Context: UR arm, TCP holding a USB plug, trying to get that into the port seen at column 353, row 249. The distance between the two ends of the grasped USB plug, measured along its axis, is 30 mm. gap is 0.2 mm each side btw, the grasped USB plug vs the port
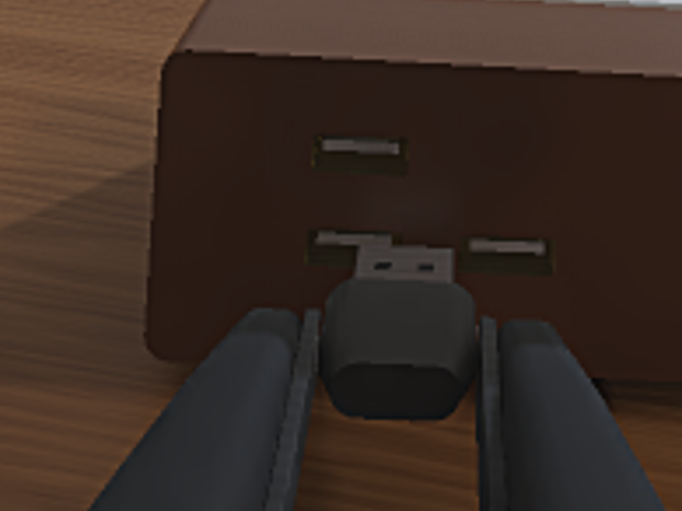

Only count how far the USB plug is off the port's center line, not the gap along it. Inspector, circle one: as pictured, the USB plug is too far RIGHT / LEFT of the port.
Right
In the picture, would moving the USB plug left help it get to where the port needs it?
Yes
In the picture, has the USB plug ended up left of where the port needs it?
No
